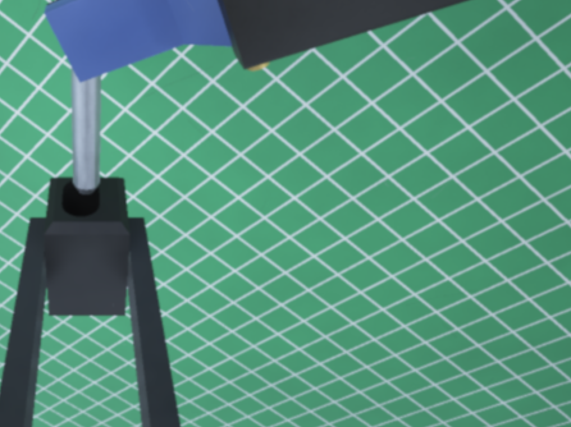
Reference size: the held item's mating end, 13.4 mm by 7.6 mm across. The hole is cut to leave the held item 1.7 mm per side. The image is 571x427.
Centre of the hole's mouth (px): (80, 197)
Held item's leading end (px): (86, 185)
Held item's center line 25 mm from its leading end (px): (86, 112)
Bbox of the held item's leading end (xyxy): [78, 177, 94, 194]
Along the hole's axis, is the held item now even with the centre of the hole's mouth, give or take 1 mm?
No
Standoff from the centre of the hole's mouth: 3.6 mm
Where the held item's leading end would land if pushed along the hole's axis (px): (86, 195)
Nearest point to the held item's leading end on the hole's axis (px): (80, 187)
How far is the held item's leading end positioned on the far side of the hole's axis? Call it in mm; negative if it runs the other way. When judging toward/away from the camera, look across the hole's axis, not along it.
+0.8
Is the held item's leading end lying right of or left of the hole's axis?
Right
